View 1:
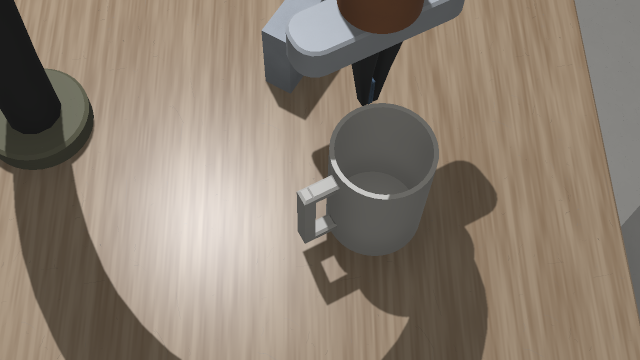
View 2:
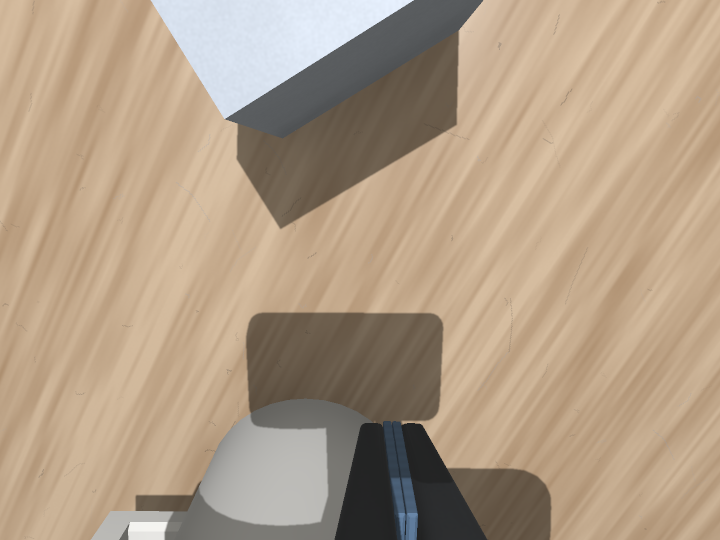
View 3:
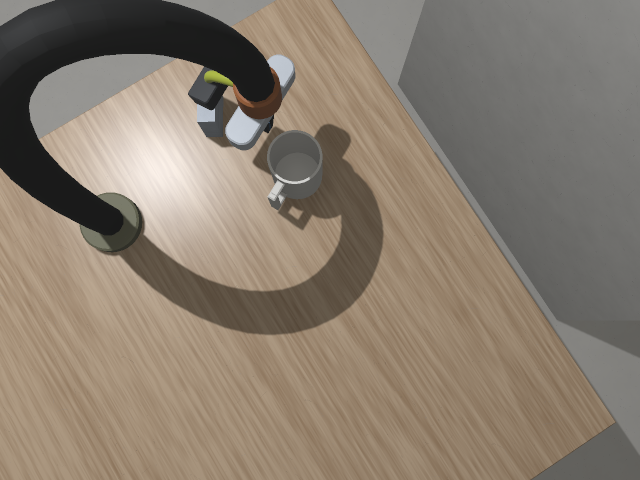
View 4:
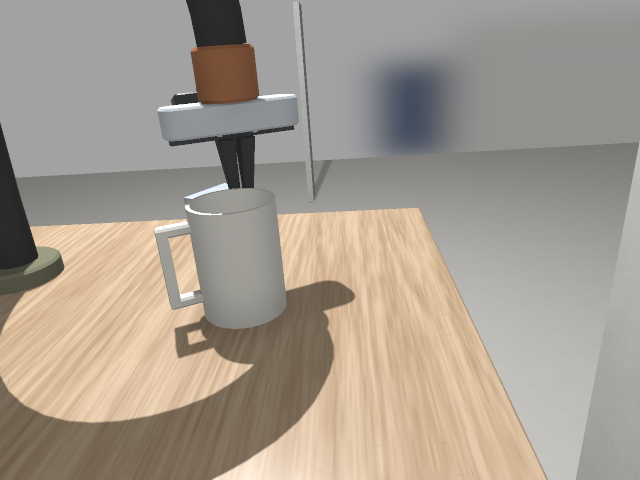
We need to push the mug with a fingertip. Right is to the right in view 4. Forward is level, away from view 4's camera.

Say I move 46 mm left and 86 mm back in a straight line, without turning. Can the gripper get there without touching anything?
No
